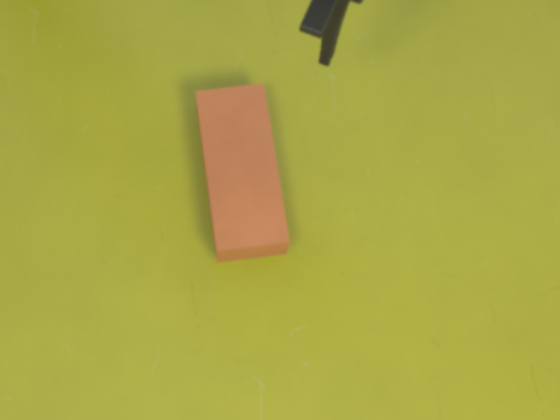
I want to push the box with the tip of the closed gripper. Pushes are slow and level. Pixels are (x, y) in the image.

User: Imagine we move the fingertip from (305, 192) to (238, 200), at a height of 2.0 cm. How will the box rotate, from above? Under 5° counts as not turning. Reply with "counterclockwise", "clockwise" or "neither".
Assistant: clockwise
